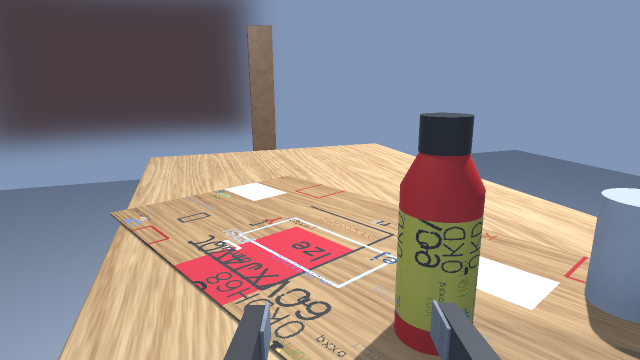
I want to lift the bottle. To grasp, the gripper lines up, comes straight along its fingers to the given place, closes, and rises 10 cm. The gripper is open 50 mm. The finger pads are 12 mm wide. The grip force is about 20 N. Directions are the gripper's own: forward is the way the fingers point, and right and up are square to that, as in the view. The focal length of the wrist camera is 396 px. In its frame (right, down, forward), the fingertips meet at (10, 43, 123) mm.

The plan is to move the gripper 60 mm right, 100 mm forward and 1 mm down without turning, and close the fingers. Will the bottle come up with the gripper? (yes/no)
yes
